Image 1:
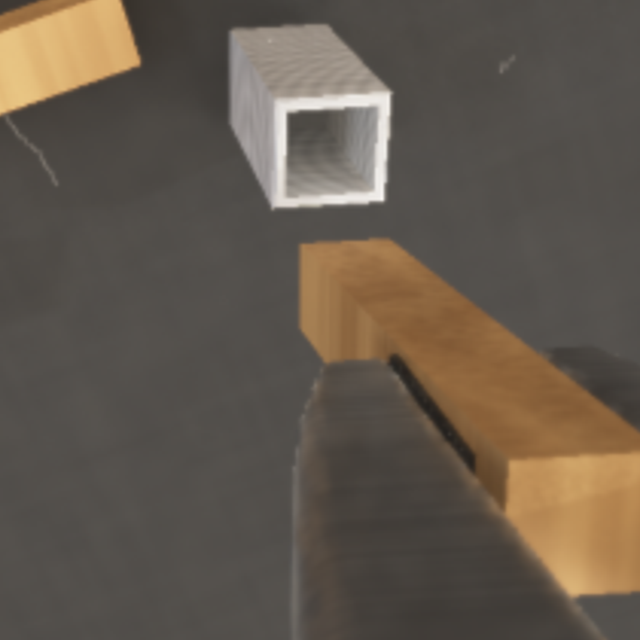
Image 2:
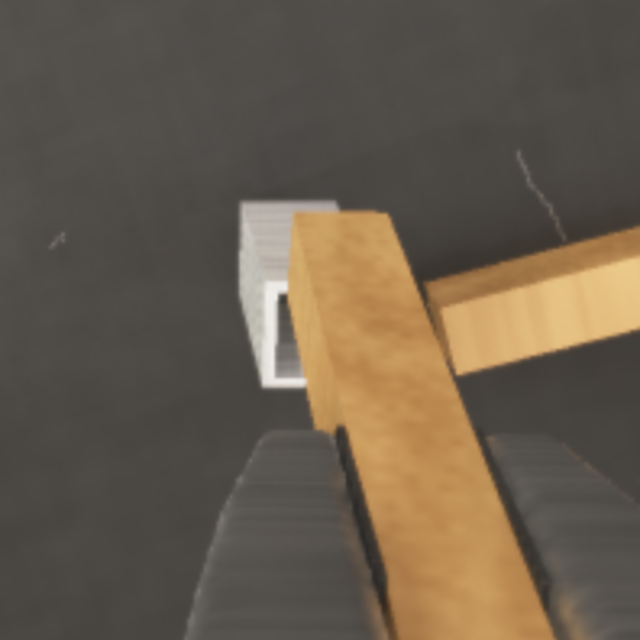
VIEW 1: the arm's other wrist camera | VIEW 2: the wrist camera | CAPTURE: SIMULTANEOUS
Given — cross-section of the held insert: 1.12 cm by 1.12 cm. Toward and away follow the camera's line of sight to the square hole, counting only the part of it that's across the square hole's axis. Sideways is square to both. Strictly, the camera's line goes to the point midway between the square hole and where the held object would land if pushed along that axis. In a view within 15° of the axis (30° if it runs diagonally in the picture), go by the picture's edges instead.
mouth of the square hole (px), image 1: (331,152)
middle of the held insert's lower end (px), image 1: (344,284)
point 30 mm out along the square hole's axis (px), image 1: (394,243)
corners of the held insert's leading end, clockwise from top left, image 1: (300,243), (389,238), (387,323), (300,328)
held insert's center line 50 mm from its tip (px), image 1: (482,426)
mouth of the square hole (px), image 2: (321,335)
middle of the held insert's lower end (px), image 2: (336,253)
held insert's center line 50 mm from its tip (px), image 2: (419,533)
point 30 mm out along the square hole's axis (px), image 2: (361,439)
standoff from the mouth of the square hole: 9.5 mm
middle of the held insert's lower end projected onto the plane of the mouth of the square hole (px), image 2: (324,229)
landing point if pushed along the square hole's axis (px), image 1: (327,254)
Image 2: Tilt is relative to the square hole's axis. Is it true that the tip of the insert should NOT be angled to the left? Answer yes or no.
no
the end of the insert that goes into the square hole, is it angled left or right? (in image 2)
right
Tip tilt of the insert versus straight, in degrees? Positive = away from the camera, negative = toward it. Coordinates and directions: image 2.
-9°
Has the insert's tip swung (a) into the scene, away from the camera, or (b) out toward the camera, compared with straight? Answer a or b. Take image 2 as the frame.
b
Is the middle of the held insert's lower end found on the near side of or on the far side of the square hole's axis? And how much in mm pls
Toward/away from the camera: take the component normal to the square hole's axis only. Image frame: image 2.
near side, 13.2 mm
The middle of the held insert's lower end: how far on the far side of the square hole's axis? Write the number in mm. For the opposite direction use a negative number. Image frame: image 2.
-13.2
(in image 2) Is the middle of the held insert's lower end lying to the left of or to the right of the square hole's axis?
right
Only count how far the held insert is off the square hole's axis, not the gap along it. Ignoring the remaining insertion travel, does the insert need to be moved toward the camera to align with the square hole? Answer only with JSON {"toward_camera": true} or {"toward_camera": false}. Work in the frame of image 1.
{"toward_camera": true}
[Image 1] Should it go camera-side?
Yes.
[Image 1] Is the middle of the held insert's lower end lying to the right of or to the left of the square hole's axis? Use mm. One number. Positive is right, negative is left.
-7.3
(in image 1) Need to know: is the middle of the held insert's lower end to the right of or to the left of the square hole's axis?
left
